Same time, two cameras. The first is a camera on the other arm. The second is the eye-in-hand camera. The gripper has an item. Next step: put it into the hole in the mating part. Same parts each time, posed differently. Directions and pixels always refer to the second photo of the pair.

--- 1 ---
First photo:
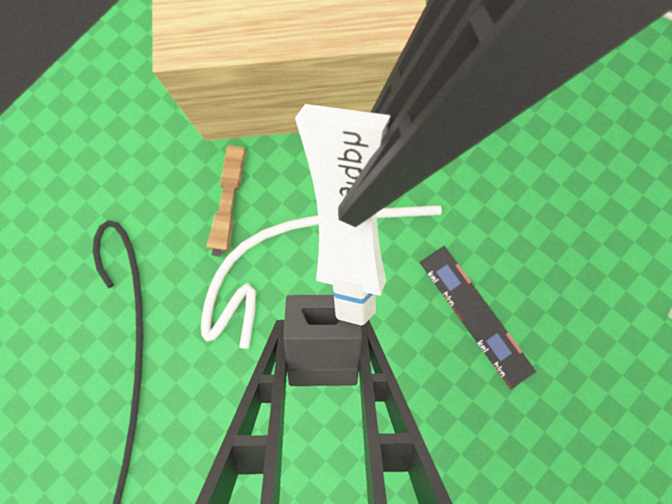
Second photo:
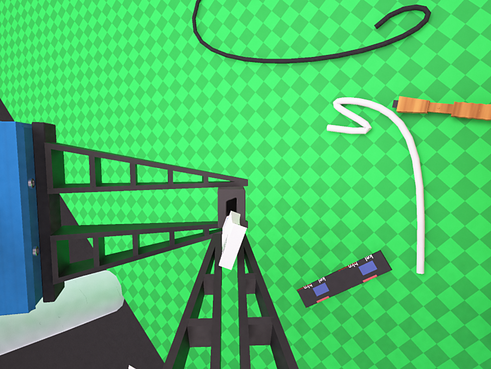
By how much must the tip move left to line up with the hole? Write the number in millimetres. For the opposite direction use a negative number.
-1
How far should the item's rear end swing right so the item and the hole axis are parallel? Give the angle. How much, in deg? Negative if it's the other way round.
-1

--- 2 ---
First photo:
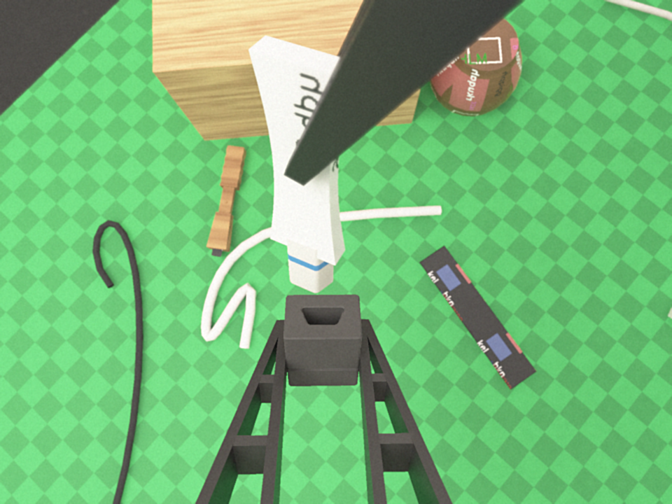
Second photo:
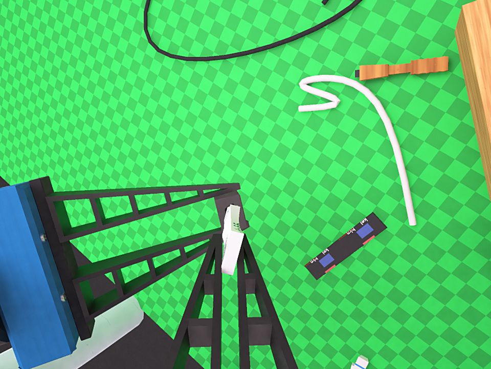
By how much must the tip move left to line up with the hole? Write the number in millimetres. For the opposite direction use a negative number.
-2
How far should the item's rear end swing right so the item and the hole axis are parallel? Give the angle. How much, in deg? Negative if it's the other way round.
4
